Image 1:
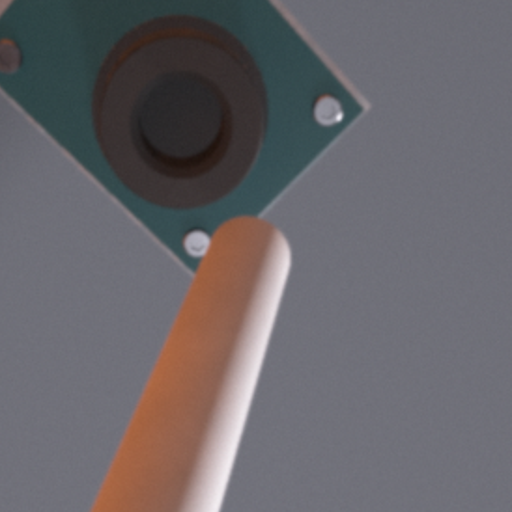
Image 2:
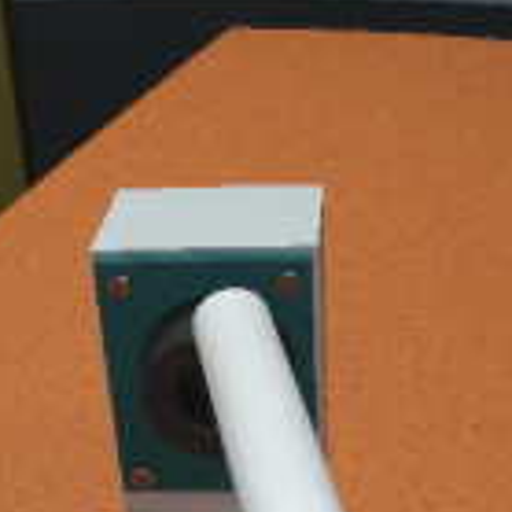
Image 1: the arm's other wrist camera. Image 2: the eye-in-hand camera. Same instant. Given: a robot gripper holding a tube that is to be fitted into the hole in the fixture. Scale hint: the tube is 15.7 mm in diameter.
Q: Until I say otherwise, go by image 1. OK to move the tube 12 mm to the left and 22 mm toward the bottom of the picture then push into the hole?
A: Not yet. That move goes the wrong way. Tilt the tube's tail end 12.5° to the right and 7.8° toward the top of the picture, pivoting on its tip. Shift the tube 12 mm to the left and 22 mm toward the top of the picture. Then guide it straight in.
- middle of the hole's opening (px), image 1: (181, 126)
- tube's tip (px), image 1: (249, 256)
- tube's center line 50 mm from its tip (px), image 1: (200, 389)
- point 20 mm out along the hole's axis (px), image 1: (183, 147)
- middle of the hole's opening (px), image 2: (212, 399)
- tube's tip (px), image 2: (231, 323)
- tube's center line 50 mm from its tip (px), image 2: (280, 475)
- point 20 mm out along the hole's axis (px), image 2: (201, 451)
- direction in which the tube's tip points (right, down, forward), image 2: [-0.17, -0.63, 0.76]
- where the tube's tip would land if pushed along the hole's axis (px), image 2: (236, 300)
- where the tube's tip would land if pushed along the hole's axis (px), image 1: (245, 241)
